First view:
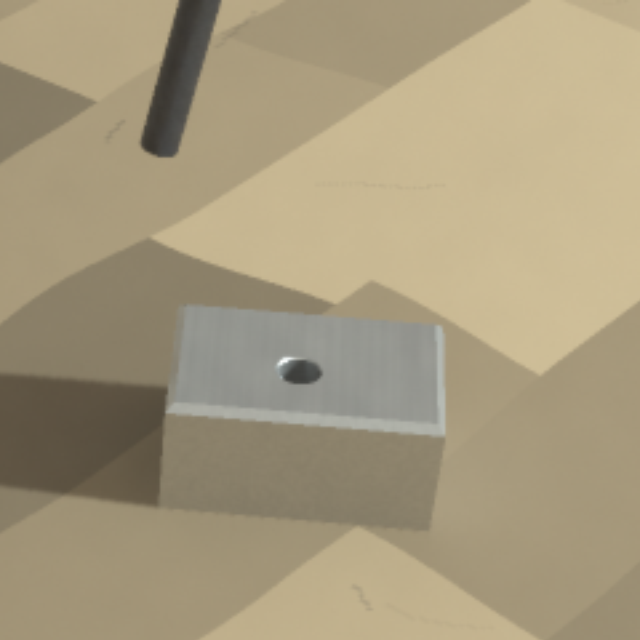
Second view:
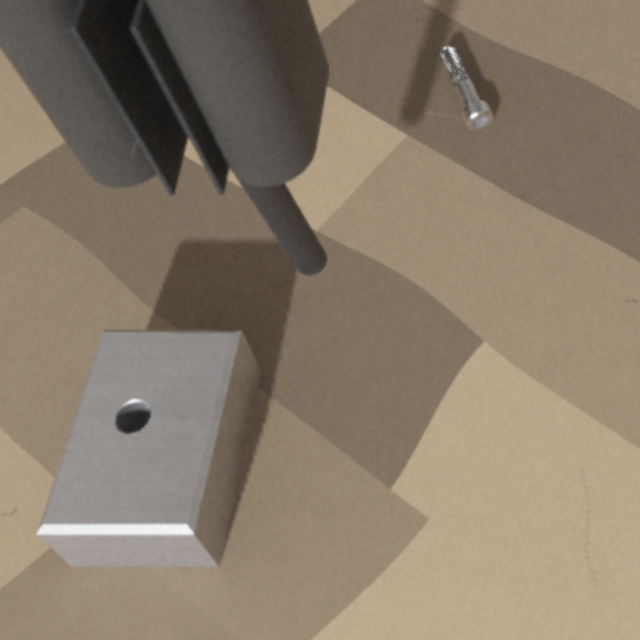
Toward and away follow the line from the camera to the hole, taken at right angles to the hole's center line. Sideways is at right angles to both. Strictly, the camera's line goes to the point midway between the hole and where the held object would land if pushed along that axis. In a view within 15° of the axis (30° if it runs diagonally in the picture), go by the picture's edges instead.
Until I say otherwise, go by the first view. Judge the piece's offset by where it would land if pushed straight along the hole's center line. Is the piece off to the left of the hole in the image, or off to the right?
It's off to the left.

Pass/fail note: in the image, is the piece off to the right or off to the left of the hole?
Off to the left

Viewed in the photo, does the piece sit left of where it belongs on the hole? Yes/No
Yes

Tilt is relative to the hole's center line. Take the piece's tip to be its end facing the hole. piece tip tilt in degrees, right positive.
-11

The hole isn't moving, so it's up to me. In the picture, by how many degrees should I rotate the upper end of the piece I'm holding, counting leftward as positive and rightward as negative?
11°

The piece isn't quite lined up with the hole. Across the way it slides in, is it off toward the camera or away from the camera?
away
